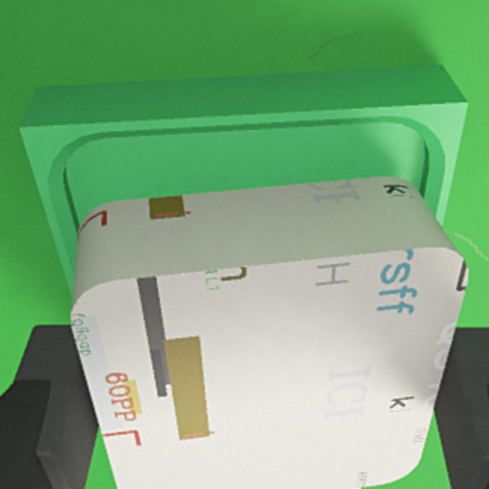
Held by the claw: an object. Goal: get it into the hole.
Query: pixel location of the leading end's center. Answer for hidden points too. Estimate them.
[256, 323]
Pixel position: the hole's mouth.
[253, 286]
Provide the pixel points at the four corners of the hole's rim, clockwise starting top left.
[48, 147], [441, 125], [394, 382], [120, 400]
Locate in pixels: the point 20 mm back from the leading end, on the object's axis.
[275, 402]
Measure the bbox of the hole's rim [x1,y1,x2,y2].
[48, 125, 441, 400]
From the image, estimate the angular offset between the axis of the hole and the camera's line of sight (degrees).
40°
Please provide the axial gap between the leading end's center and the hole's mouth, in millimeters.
3.6 mm
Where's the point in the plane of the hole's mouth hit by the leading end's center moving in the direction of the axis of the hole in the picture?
[255, 310]
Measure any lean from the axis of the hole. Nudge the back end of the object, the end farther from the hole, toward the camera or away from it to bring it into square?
Away from it
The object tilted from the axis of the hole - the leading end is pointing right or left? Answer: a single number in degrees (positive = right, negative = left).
-6
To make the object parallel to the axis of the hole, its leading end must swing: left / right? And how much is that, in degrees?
Right, 6°
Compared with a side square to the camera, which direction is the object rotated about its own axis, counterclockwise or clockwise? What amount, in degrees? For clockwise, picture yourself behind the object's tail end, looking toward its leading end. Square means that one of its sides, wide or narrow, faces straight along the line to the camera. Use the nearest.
Clockwise, 9°
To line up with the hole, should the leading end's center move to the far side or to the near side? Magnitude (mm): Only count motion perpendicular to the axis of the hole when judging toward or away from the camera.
Near side, 6.0 mm
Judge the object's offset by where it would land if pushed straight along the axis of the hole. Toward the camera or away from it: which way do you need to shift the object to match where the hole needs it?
Toward
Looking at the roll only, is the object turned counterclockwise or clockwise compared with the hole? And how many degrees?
Clockwise, 1°
